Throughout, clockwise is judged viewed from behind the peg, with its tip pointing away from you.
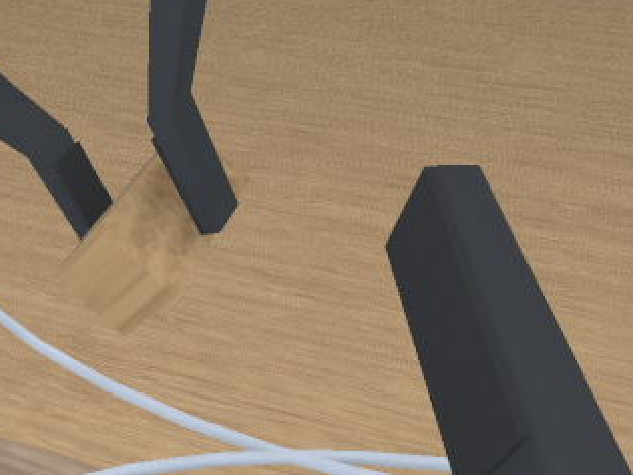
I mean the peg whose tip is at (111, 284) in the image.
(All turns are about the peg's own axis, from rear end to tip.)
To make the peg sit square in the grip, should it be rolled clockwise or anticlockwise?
Anticlockwise
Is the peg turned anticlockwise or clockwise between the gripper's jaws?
Clockwise
